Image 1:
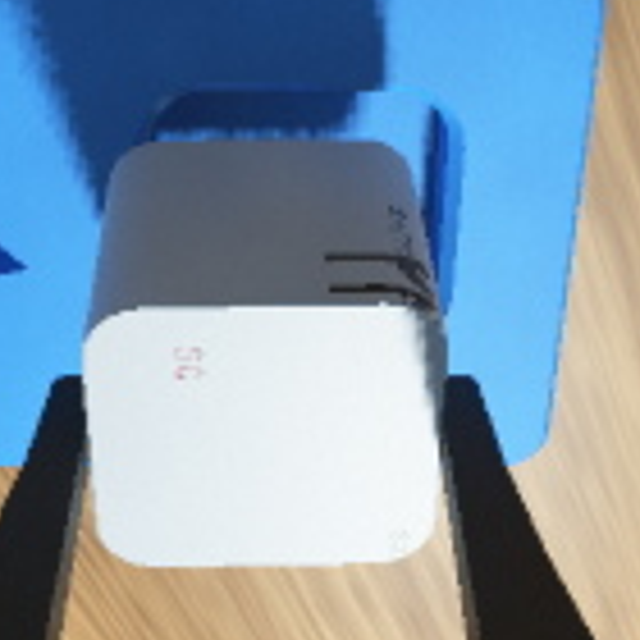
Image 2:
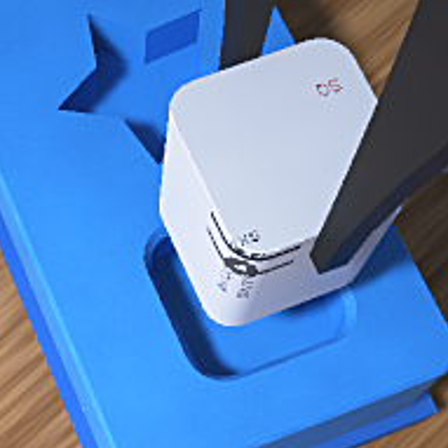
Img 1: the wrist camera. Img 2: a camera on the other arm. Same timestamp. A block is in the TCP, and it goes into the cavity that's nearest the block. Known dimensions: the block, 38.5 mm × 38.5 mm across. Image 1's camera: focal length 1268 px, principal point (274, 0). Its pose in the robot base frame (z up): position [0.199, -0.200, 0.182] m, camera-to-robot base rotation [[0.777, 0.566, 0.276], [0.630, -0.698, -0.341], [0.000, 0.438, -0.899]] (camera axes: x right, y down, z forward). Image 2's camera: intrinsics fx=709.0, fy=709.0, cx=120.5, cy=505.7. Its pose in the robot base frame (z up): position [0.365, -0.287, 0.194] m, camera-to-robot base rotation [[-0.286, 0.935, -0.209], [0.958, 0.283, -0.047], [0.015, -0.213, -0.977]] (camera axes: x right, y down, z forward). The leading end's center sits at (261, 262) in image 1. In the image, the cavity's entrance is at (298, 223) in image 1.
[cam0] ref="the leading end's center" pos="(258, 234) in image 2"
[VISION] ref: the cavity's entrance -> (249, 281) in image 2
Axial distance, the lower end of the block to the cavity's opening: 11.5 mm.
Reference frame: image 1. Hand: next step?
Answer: Shift the block 5.0 mm right and 2.2 mm to the far side. Then guide it straight in.
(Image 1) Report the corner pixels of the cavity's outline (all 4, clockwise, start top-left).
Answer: (147, 97), (454, 98), (435, 338), (158, 337)
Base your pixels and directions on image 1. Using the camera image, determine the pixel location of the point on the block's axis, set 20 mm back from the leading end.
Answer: (264, 371)
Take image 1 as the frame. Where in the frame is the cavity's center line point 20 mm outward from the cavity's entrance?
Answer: (301, 319)
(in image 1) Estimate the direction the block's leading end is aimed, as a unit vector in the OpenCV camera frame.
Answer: [-0.02, -0.45, 0.89]
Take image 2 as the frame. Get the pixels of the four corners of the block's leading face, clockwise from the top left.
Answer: (149, 192), (298, 139), (369, 276), (215, 335)
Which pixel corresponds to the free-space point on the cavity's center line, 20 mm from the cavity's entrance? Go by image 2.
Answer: (267, 234)
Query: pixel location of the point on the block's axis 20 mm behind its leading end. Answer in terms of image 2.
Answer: (278, 179)
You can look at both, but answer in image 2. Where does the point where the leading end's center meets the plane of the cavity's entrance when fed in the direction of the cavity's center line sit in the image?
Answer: (248, 261)
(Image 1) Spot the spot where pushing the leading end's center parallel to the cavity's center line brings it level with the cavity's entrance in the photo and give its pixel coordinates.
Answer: (262, 211)
